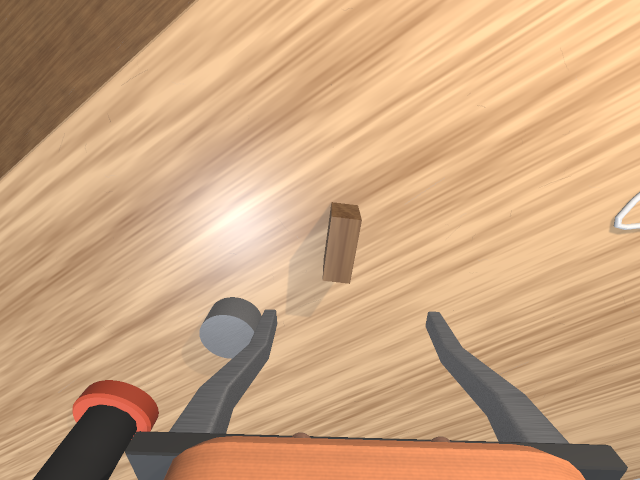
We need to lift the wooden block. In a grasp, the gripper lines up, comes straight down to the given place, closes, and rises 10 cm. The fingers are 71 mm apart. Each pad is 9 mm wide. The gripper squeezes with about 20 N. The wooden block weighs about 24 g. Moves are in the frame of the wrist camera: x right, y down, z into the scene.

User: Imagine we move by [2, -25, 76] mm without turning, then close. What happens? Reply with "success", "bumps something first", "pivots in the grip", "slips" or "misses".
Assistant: misses

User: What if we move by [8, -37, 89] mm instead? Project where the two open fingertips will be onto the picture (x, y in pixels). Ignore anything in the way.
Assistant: [304, 240] and [395, 241]

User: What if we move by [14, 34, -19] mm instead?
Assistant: [303, 411] and [477, 416]

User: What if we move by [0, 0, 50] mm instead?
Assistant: [287, 297] and [397, 298]

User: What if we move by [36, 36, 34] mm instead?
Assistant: [346, 363] and [467, 366]

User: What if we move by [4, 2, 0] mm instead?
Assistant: [285, 321] and [436, 324]

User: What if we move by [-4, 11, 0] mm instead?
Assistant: [268, 340] and [418, 343]

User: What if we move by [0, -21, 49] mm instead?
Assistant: [288, 265] and [398, 266]
